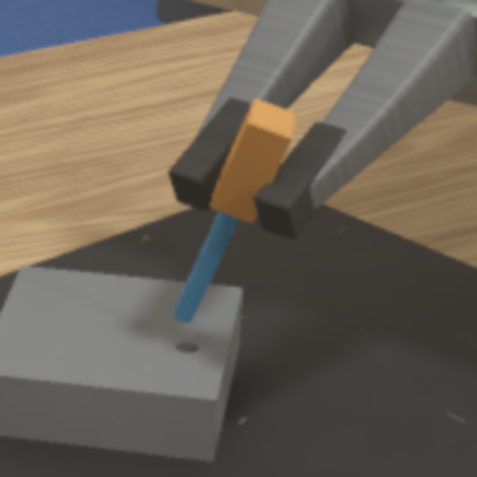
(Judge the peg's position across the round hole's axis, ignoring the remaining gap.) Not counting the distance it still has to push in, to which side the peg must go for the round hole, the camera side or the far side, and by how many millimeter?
To the camera side, 2.8 mm.
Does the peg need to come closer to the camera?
Yes.
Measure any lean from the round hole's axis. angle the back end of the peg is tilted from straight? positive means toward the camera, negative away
+13°
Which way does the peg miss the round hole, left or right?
left
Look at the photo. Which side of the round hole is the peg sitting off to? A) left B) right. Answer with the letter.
A
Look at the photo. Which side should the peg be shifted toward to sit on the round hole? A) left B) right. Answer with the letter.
B
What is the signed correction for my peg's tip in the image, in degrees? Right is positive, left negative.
17°
